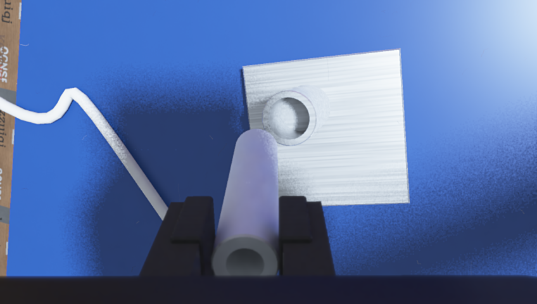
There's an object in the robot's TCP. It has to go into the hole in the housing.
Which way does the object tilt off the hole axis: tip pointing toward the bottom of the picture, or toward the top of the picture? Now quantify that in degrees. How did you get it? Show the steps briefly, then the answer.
Tip at x=256, y=148
50 mm back along its center line: x=250, y=211
If it were straight, that would be at x=208, y=180
The difference has a component of 30.4 px toward the bottom of the picture
At about 3.39 px/mm, that's 30.4 / 3.39 = 9.0 mm
Its tail end leans asin(9.0 / 50) = 10° that way, so its tip points toward the top of the picture
Answer: Up, 10°

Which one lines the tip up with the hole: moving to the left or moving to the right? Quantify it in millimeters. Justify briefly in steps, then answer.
Tip at x=256, y=148, hole at x=288, y=118
Gap along the axis ≈ 7.6 mm
Pushed straight in, it lands at x=261, y=145
Its miss has a component of 26.9 px to the left
Scale that way ≈ 2.48 px/mm
Offset = 26.9 / 2.48 = 10.8 mm
Answer: Right, 10.8 mm

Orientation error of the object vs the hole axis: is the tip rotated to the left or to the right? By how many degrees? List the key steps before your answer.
Tip at x=256, y=148
50 mm back along its center line: x=250, y=211
If it were straight, that would be at x=208, y=180
The difference has a component of 39.0 px to the right
At about 3.35 px/mm, that's 39.0 / 3.35 = 11.6 mm
Its tail end leans asin(11.6 / 50) = 13° that way, so its tip points to the left
Answer: Left, 13°

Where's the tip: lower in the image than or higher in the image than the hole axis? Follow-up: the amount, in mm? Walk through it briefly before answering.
Tip at x=256, y=148, hole at x=288, y=118
Gap along the axis ≈ 7.6 mm
Pushed straight in, it lands at x=261, y=145
Its miss has a component of 27.9 px toward the bottom of the picture
Scale that way ≈ 2.52 px/mm
Offset = 27.9 / 2.52 = 11.1 mm
Answer: Lower, 11.1 mm
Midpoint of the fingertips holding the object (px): x=247, y=236
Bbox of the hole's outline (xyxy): [268, 97, 309, 139]
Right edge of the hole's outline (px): x=309, y=119
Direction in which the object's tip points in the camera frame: [0.01, -0.36, 0.93]
